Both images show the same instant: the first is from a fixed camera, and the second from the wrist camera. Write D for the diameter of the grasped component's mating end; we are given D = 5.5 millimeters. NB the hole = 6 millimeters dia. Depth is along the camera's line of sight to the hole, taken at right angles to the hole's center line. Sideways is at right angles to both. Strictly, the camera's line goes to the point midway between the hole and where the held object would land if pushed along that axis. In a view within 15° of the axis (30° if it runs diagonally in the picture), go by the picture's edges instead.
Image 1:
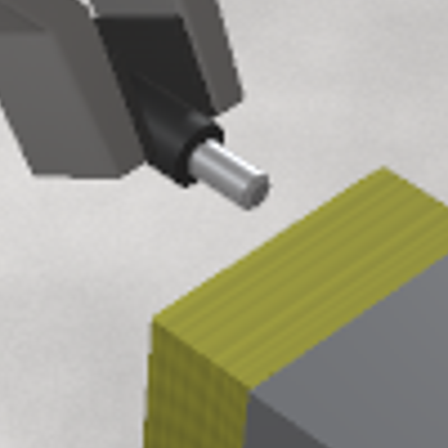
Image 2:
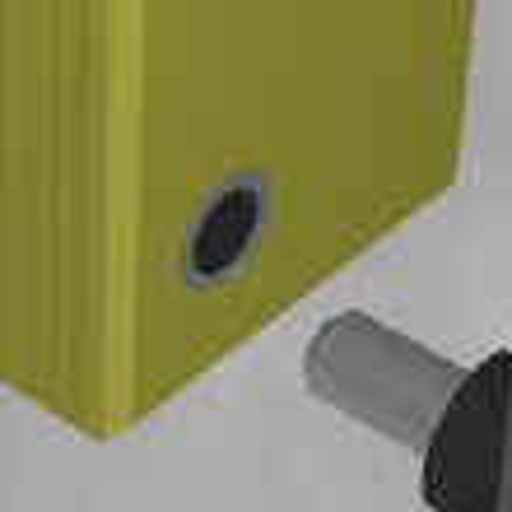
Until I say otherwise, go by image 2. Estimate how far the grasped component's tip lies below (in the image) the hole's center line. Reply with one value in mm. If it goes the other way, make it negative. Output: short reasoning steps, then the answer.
Leading end at [325, 346], hole at [225, 230]
Gap along the axis ≈ 10.5 mm
Pushed straight in, it lands at [195, 273]
Its miss has a component of 52.1 px down in the image
Scale that way ≈ 16.64 px/mm
Offset = 52.1 / 16.64 = 3.1 mm
Final answer: 3.1

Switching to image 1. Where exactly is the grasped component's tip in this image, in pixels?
[260, 194]

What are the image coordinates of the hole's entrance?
[308, 255]

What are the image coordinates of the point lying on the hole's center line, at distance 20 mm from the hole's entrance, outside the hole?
[196, 181]

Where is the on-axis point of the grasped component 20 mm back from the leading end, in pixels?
[151, 124]

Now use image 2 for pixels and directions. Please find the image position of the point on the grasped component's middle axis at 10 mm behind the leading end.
[458, 421]

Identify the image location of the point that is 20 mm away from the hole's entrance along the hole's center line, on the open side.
[480, 369]

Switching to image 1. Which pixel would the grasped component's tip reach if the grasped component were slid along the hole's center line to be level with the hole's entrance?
[319, 233]
